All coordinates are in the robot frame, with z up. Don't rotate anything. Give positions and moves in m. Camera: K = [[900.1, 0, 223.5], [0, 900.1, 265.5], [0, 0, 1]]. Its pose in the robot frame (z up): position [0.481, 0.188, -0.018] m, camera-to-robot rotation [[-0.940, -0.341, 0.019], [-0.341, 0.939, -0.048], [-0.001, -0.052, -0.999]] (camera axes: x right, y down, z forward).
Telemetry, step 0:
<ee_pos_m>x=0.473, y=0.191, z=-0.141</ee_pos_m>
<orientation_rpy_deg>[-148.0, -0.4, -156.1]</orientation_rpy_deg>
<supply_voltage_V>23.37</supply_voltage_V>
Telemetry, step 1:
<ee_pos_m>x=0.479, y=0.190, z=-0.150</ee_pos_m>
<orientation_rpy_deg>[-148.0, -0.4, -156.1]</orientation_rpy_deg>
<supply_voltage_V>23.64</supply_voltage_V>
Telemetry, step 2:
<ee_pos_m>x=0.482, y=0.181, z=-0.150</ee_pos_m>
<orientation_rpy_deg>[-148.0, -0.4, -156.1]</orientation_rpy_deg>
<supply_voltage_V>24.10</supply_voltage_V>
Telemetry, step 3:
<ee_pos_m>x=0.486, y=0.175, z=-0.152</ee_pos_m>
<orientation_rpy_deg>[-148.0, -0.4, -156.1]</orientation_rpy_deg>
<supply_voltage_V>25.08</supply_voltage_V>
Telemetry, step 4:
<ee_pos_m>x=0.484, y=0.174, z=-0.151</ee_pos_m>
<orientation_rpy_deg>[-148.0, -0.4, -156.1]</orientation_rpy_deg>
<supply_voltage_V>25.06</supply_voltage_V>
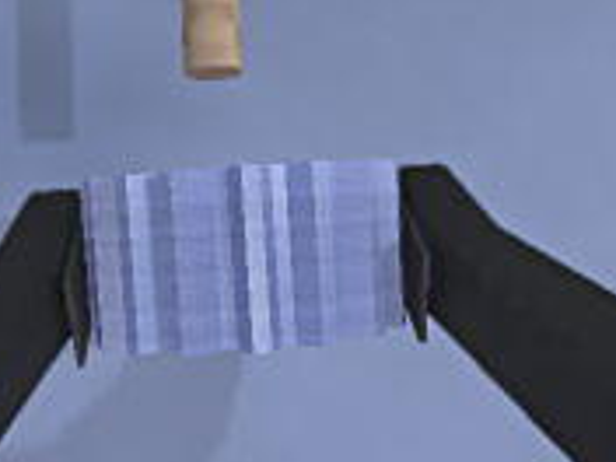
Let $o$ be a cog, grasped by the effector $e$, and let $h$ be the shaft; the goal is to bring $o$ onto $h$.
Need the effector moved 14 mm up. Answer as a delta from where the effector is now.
x=0.000, y=0.000, z=0.014
